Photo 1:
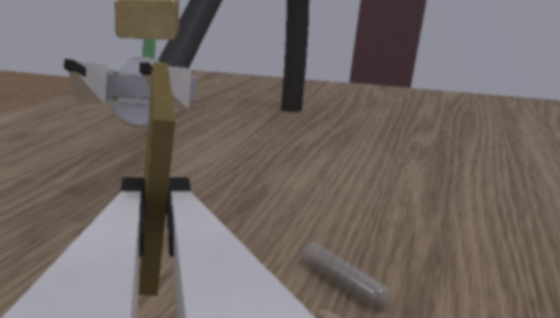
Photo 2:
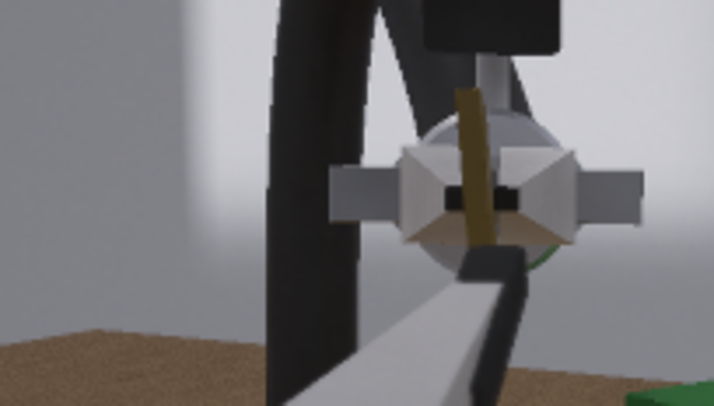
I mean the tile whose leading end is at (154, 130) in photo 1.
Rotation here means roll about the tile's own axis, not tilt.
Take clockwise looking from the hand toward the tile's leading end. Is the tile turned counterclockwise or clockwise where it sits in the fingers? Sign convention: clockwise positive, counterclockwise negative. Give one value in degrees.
4.7

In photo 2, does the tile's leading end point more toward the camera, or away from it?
toward
